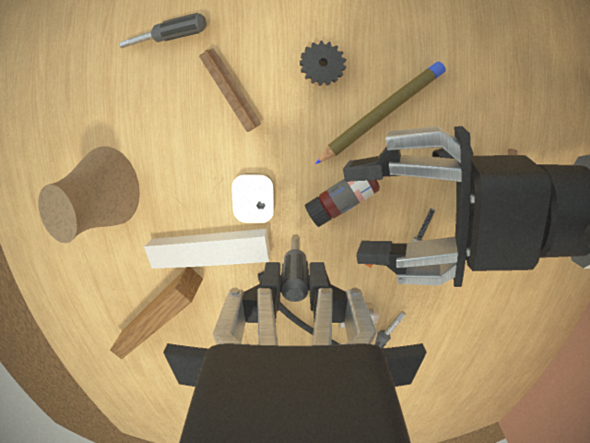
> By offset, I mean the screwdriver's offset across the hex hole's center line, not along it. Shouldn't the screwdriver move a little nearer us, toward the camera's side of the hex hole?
Yes
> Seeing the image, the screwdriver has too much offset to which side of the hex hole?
The right
